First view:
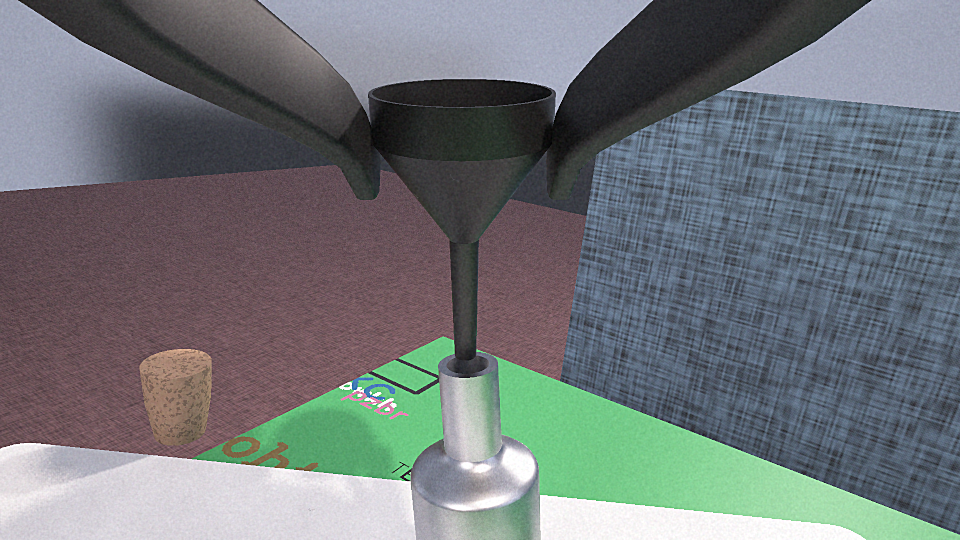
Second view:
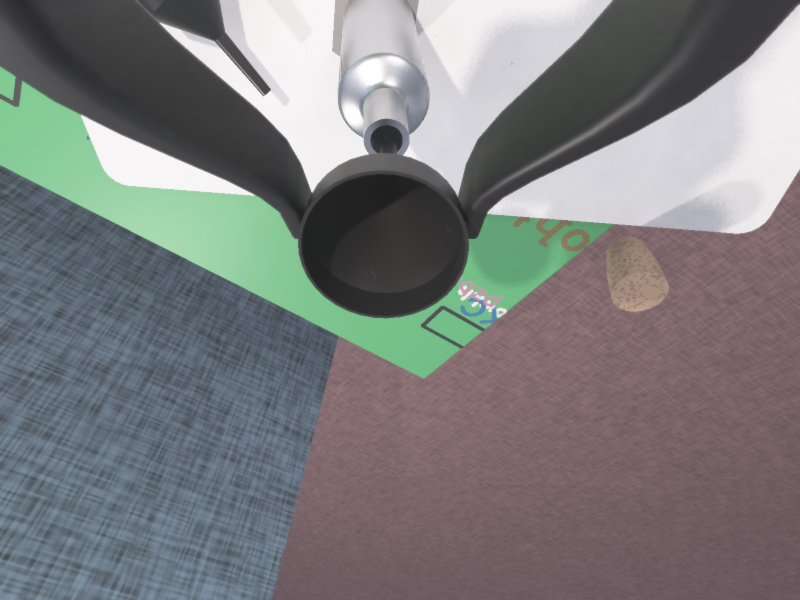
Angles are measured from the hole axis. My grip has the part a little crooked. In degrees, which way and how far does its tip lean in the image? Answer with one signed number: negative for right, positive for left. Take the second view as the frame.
-2.5°
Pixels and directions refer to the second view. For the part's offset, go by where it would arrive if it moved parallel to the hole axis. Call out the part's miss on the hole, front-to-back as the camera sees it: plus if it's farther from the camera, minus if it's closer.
+2 mm
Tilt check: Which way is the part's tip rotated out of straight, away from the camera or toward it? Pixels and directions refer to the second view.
The tip is rotated 8.7° away from the camera.
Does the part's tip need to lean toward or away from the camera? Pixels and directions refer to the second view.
It needs to lean toward the camera.
